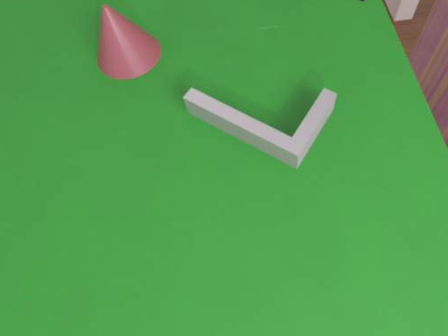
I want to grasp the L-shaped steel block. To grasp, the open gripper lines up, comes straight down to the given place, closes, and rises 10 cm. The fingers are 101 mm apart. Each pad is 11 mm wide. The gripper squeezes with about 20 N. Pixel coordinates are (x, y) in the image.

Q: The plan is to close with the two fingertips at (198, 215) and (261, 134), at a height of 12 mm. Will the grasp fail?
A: Yes
